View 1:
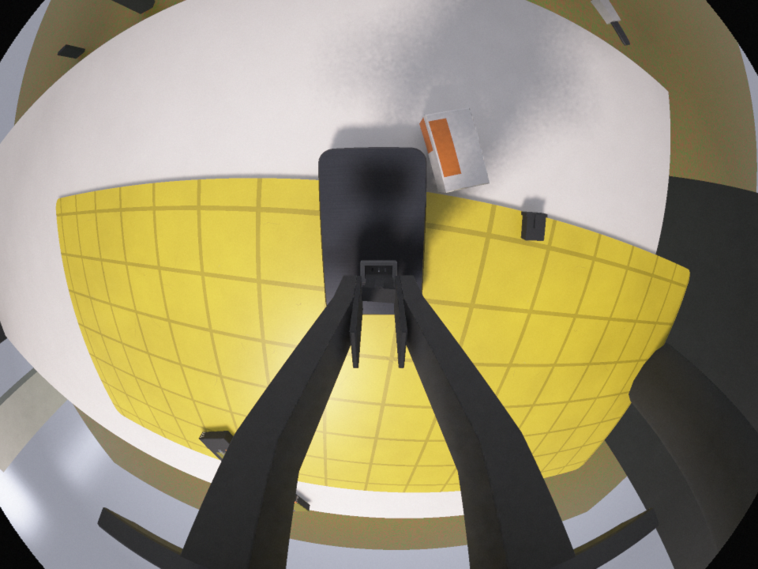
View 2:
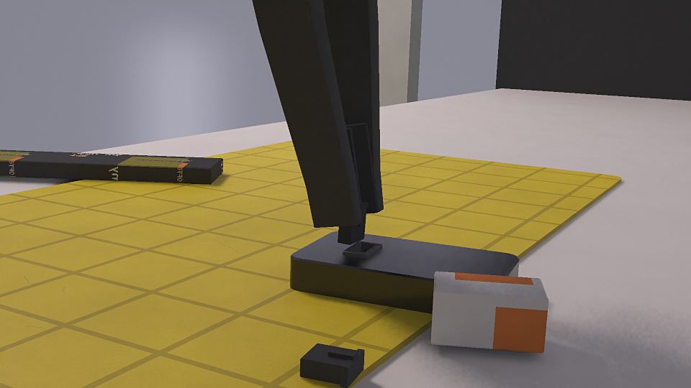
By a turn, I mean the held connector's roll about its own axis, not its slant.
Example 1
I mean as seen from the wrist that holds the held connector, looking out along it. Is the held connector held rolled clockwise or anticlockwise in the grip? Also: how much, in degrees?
4° clockwise

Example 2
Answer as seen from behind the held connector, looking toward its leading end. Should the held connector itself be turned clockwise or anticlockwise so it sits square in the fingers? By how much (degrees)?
4° anticlockwise

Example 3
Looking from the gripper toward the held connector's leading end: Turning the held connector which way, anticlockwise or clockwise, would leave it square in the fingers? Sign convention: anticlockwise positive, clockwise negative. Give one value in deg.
+4

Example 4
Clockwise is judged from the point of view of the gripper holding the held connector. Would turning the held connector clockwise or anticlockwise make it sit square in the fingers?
Anticlockwise
